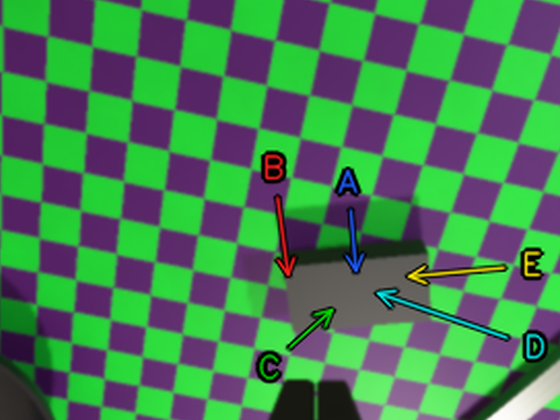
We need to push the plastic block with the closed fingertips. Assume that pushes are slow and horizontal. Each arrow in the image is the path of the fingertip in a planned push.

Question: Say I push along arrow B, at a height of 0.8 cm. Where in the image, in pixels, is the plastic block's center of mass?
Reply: [357, 285]

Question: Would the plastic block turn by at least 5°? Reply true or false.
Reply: true
